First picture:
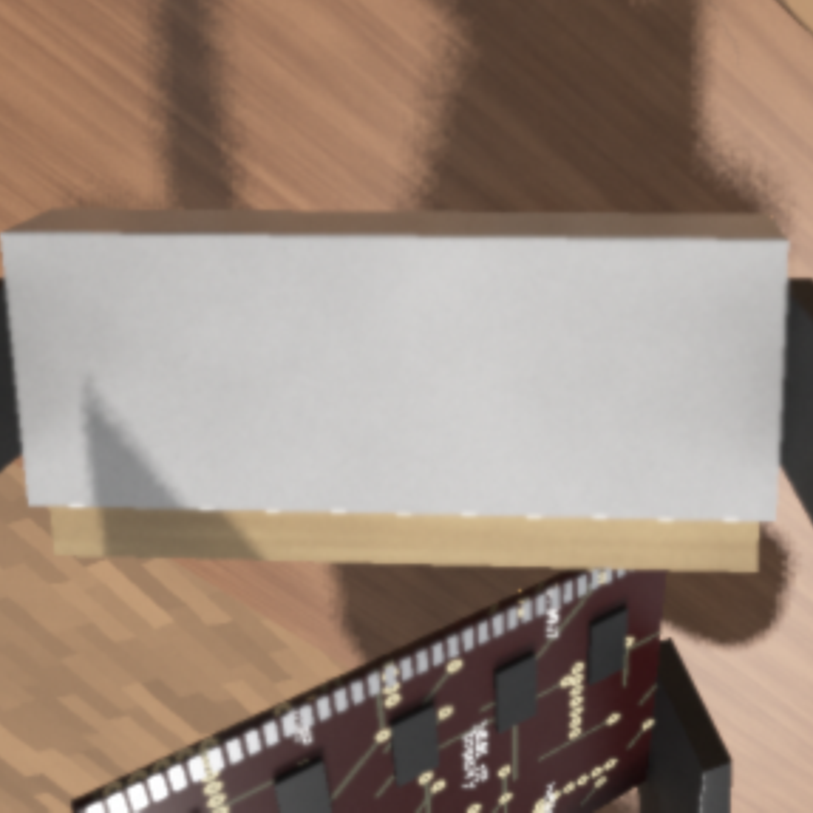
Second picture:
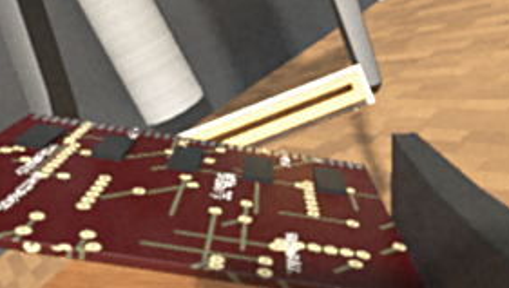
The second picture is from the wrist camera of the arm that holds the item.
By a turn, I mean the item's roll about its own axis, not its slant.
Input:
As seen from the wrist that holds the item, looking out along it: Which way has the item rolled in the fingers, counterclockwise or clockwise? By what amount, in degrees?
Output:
clockwise, 9.3°
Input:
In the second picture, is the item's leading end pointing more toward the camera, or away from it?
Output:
away
